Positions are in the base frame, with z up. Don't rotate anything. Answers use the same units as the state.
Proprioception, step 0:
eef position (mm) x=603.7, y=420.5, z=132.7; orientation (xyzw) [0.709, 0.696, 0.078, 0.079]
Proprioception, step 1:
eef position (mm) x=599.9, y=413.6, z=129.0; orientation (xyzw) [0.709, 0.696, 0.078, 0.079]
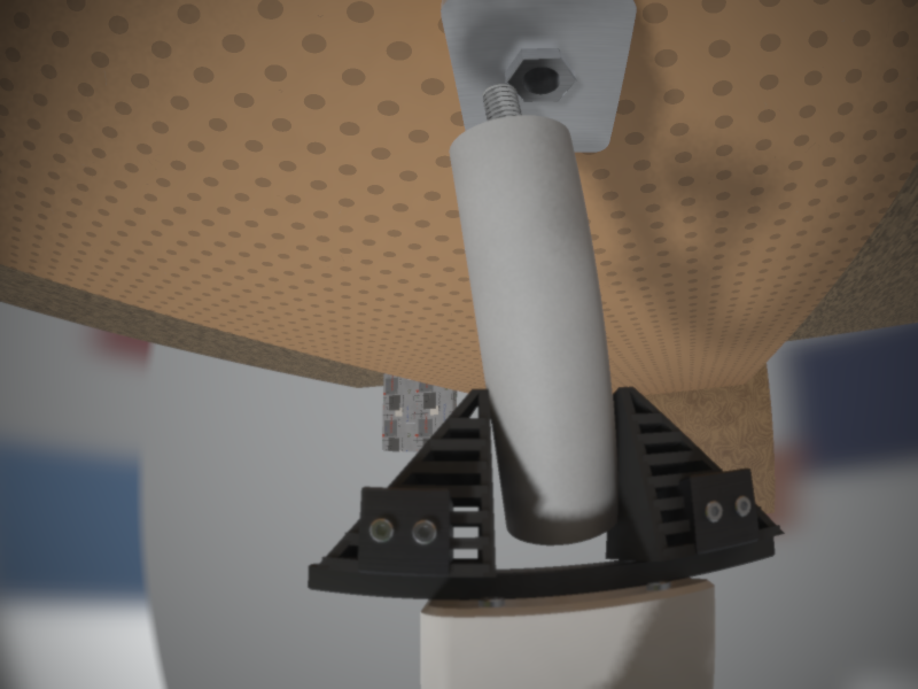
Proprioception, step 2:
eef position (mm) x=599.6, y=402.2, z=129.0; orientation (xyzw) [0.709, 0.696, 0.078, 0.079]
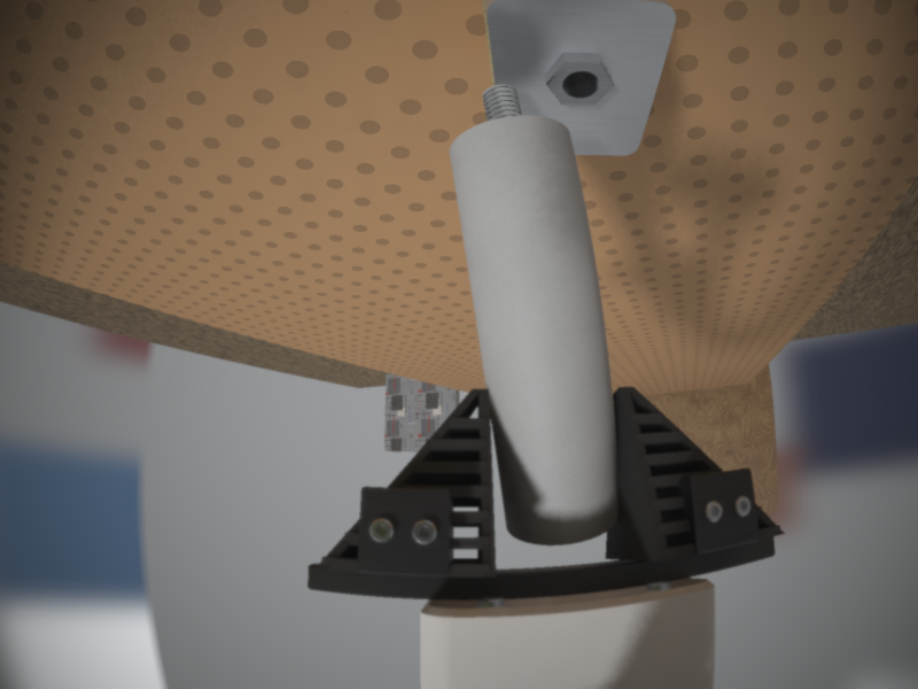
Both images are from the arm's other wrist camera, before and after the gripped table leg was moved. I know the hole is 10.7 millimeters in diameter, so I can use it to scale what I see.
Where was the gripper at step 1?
x=599.9, y=413.6, z=129.0
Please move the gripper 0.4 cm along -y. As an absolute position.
x=599.6, y=398.2, z=129.0
